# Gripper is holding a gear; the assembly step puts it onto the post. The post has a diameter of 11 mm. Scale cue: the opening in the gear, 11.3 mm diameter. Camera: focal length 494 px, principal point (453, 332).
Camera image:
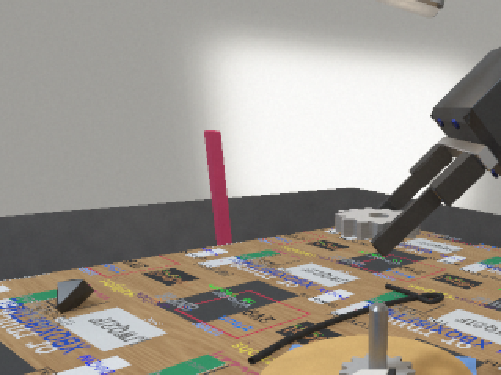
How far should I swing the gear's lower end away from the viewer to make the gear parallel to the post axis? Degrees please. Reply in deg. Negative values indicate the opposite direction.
0

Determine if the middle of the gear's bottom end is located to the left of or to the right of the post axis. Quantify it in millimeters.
0.9 mm left

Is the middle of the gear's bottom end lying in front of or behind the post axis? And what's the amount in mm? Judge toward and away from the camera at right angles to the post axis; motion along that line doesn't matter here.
Unclear from this view: probably between 0.0 mm and 11.0 mm behind. I'd look again from closer, or from another side.

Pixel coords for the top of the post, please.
(378, 304)

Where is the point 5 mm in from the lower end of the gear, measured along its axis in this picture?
(378, 222)

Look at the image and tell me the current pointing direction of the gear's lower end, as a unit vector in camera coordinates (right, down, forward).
[-0.08, 0.92, 0.40]

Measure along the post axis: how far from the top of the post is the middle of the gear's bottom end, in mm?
40.3 mm

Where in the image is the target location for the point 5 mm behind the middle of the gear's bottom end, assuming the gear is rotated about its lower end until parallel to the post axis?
(378, 222)

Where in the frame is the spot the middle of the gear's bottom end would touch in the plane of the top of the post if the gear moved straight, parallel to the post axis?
(377, 302)
